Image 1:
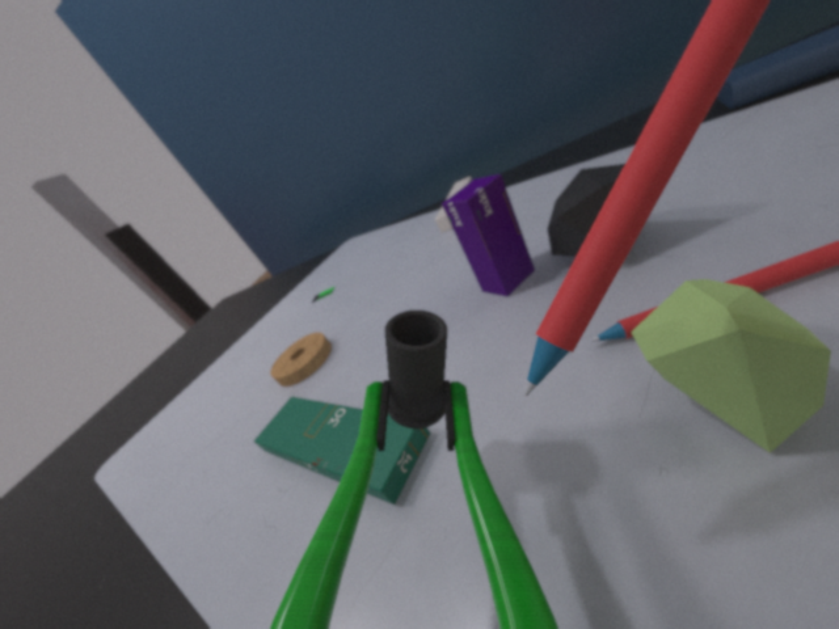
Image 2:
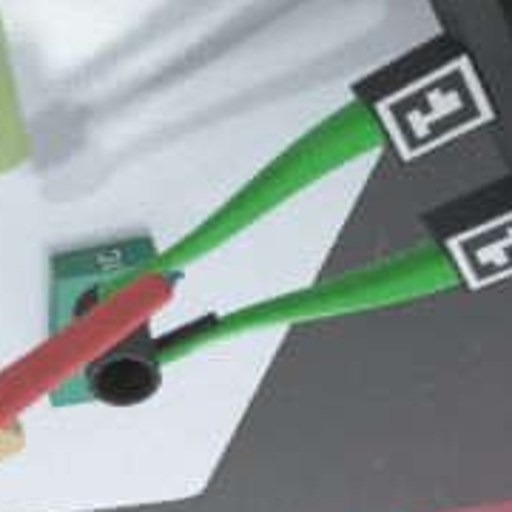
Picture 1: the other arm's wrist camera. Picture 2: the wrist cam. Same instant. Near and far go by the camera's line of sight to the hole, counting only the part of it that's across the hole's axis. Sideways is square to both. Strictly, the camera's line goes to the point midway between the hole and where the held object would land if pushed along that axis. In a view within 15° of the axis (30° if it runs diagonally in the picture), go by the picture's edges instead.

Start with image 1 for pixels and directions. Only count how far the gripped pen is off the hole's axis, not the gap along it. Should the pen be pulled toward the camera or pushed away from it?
pushed
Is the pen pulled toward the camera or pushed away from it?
pulled
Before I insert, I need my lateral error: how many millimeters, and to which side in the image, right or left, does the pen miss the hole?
27 mm, right
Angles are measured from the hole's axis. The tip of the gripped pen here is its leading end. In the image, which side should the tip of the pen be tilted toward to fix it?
Right
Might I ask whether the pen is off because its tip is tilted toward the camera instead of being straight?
Yes
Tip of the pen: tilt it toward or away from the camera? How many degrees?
Away, 30°
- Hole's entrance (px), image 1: (416, 327)
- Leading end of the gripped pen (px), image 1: (525, 395)
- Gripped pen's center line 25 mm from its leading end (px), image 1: (585, 285)
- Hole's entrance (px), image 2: (124, 381)
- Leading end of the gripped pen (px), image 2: (181, 270)
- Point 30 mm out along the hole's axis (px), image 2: (139, 466)
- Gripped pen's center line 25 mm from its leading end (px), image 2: (123, 311)
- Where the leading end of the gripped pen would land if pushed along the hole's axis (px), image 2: (179, 263)
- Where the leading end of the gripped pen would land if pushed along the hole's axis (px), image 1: (522, 404)
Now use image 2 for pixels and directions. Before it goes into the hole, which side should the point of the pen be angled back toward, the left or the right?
It should be angled back toward the left.
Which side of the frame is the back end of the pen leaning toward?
Left
